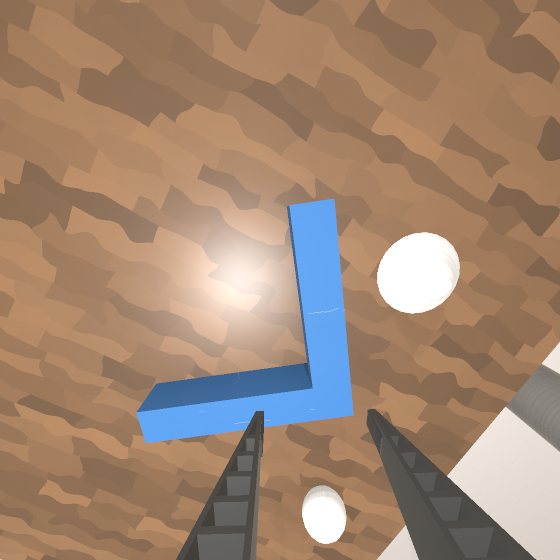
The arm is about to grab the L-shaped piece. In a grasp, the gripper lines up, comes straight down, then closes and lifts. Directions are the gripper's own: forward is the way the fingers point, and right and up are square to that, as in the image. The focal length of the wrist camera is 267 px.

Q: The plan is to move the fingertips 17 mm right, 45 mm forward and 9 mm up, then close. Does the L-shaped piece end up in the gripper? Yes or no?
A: Yes

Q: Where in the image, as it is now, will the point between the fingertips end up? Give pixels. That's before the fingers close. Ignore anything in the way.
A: (331, 354)
